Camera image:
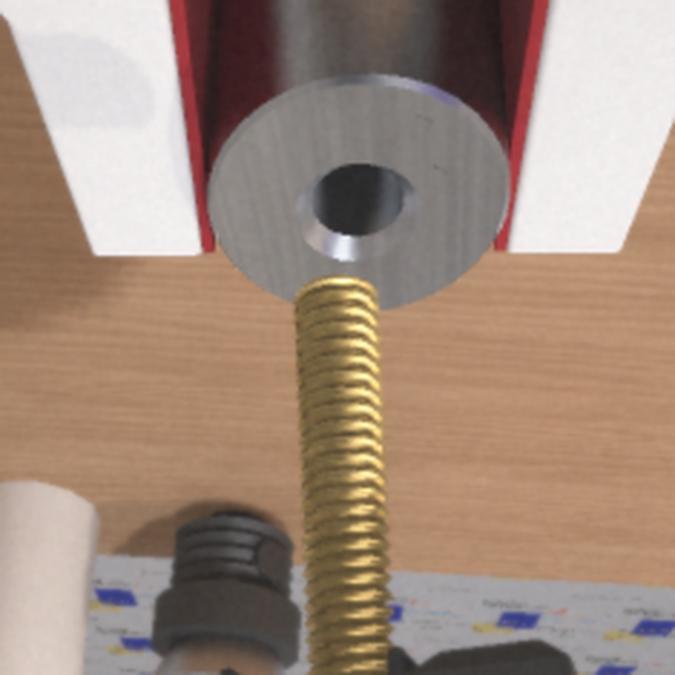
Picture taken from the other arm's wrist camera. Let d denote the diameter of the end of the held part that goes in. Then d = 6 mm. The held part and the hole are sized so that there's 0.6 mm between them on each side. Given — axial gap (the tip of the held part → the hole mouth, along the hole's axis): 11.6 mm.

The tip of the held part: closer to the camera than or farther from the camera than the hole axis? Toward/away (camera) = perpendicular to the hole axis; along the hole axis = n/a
closer
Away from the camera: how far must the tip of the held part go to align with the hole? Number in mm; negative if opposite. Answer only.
5.0
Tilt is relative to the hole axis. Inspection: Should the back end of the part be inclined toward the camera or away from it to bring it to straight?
The back end should be inclined 8.7° toward the camera.
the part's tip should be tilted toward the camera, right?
no
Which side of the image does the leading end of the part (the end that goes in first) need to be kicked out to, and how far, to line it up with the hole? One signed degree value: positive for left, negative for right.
-2.0°
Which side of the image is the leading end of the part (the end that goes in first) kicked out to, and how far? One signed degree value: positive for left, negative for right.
2.0°
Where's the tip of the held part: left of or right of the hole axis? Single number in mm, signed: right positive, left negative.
-1.6
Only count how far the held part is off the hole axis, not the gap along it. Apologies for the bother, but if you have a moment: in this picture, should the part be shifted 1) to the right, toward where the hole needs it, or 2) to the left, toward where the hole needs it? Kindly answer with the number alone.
1
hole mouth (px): (357, 214)
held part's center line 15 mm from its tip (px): (344, 508)
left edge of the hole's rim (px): (311, 216)
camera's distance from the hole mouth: 8.5 cm
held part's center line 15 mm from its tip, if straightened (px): (336, 493)
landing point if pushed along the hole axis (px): (335, 161)
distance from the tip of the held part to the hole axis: 5.3 mm
